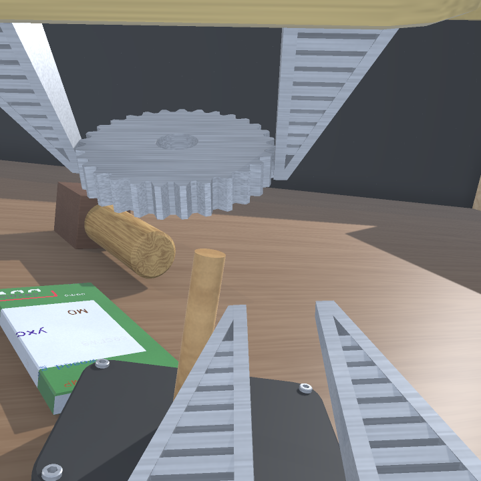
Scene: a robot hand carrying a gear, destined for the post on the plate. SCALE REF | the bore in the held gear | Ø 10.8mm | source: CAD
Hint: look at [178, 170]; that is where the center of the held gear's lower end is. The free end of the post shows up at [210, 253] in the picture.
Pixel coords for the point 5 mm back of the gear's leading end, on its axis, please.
[177, 153]

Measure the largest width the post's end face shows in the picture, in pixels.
31 px

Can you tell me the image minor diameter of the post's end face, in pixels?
8 px

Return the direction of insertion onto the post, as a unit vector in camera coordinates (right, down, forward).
[-0.15, 0.96, 0.21]

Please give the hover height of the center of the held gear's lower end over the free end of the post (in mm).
20.7 mm

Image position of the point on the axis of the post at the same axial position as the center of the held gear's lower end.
[221, 177]

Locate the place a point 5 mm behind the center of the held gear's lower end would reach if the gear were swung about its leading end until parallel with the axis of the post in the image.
[181, 151]

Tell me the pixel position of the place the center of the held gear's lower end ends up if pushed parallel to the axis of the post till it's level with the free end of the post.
[168, 247]

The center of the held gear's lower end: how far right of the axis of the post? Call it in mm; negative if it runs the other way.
-11.3

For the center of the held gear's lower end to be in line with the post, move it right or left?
Right

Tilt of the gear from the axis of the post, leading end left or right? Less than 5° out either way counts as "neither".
Right

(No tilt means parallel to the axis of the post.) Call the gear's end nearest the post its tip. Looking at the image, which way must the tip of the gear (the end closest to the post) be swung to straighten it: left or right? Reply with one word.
left

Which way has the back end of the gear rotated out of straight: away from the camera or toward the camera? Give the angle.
Toward the camera, 20°

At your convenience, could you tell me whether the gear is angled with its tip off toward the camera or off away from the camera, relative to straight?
Away
